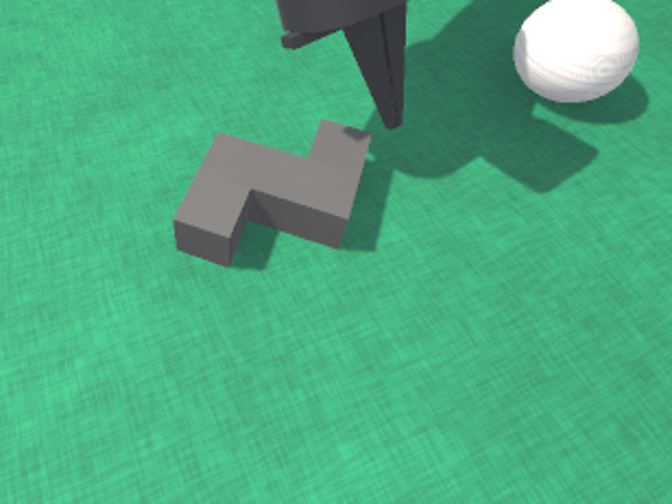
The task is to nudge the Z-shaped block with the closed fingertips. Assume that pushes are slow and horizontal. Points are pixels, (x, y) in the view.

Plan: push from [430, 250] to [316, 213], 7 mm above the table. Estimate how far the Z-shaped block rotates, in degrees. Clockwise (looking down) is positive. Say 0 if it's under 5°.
0
